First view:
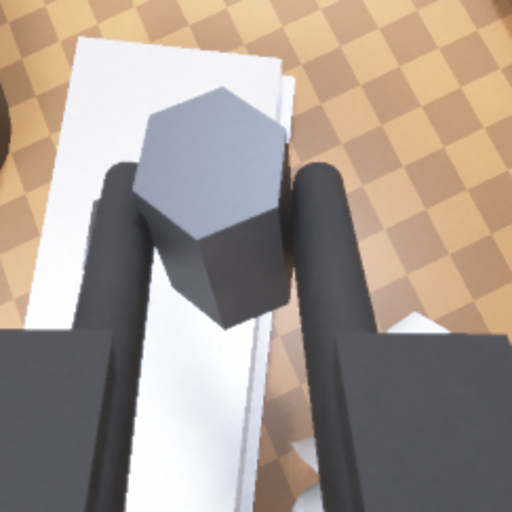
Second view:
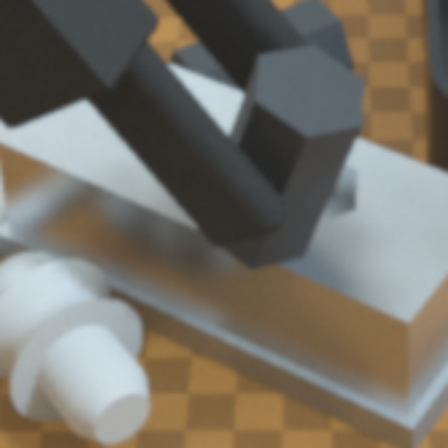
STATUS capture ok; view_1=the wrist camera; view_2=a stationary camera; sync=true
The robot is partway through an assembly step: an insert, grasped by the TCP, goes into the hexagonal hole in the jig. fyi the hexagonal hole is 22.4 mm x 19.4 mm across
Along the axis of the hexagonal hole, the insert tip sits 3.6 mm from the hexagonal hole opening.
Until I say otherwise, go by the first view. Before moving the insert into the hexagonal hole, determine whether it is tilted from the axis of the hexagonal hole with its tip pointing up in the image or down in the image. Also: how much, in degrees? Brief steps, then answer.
Tip at (234,261)
30 mm back along its center line: (215,181)
If it were straight, that would be at (219,255)
The difference has a component of 74.8 px up in the image
At about 7.78 px/mm, that's 74.8 / 7.78 = 9.6 mm
Its rear end leans asin(9.6 / 30) = 19° that way, so its tip points down in the image
Answer: down, 19°
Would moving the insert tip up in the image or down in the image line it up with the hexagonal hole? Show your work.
Tip at (234,261), hexagonal hole at (142,242)
Gap along the axis ≈ 3.6 mm
Pushed straight in, it lands at (236,261)
Its miss has a component of 19.3 px down in the image
Scale that way ≈ 6.34 px/mm
Offset = 19.3 / 6.34 = 3.0 mm
Answer: up
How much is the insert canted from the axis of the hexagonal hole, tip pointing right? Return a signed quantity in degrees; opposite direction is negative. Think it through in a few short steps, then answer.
Tip at (234,261)
30 mm back along its center line: (215,181)
If it were straight, that would be at (219,255)
The difference has a component of 4.0 px left
At about 7.41 px/mm, that's 4.0 / 7.41 = 0.5 mm
Its rear end leans asin(0.5 / 30) = 1° that way, so its tip points right
Answer: 1
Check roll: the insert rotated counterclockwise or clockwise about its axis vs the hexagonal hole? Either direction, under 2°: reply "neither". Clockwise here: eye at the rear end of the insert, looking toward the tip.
neither
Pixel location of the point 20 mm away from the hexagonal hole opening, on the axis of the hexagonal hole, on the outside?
(121,236)
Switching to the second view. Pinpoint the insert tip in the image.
(255,223)
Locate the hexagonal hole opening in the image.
(306,188)
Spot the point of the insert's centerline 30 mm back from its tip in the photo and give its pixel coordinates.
(299,116)
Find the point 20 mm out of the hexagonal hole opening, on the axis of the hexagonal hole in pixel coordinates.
(303,108)
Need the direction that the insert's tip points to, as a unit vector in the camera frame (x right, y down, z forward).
[-0.25, 0.70, 0.67]
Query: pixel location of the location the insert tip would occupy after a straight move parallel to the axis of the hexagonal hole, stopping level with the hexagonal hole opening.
(256,237)
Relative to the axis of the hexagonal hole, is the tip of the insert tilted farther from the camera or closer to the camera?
farther
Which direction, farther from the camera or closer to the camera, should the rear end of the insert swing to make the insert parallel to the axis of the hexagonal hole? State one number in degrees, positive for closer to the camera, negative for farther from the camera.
-8
